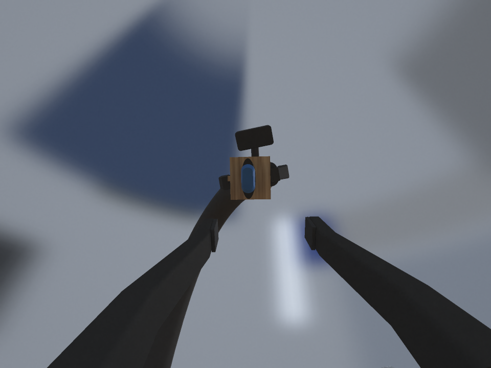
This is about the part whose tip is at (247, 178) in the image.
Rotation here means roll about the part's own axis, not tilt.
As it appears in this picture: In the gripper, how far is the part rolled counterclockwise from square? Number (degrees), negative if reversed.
-9
